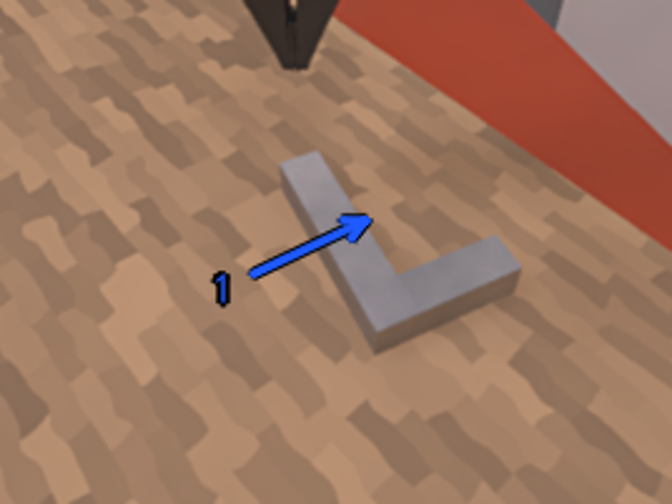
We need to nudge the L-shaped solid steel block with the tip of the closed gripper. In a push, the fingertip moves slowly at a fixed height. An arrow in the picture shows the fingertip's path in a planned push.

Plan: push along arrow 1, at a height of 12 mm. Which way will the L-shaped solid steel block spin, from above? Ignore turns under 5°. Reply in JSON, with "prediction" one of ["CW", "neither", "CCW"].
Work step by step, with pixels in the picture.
The push goes from (253, 273) to (365, 220).
In the picture, it goes mostly right.
The center of mass is at (380, 257). Projected to the push's height, it's at (380, 251).
The push's line passes above the center of mass.
Pushing right, above the center of mass, turns it clockwise.
Answer: {"prediction": "CW"}
